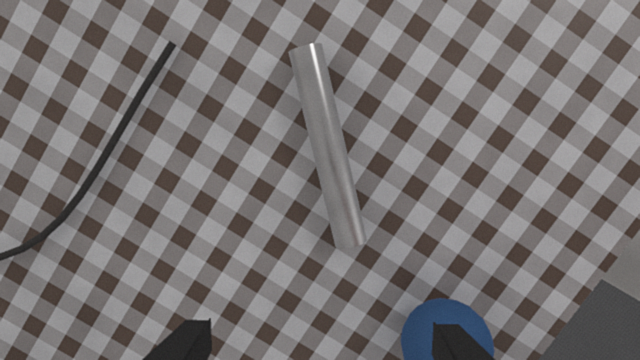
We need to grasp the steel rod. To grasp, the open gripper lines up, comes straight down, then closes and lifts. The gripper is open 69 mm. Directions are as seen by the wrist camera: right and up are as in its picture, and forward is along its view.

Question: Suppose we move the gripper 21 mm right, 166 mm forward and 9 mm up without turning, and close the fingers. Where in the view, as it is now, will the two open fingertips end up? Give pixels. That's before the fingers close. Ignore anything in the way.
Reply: (302, 236) and (399, 237)

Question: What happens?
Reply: It swings in the fingers, since they grip too far from its center of mass.

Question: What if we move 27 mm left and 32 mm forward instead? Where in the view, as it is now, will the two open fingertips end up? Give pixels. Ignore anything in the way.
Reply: (162, 303) and (339, 306)

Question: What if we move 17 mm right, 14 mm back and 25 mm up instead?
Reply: (259, 262) and (506, 266)

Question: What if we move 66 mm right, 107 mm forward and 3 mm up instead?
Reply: (376, 259) and (498, 261)

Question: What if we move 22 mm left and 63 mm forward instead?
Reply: (199, 284) and (348, 286)

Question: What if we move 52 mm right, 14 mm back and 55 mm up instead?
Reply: (383, 157) and (631, 161)

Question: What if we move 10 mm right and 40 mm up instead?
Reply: (243, 205) and (463, 208)

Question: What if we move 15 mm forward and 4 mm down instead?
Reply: (223, 330) and (420, 333)

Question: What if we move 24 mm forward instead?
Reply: (228, 310) and (414, 313)
